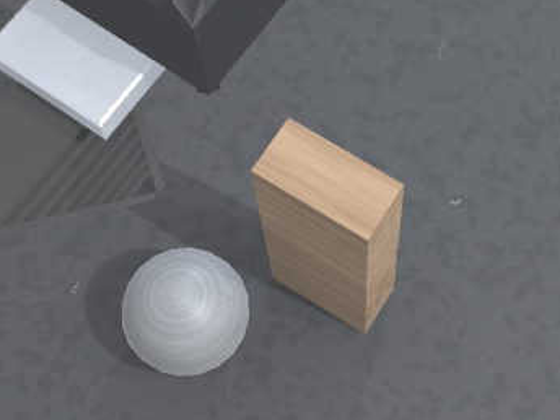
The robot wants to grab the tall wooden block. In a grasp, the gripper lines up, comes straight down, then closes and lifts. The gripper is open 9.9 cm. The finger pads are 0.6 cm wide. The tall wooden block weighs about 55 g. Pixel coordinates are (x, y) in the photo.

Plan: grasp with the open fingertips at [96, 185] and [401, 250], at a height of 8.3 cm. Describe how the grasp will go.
A finger catches its edge, and pushes it aside.
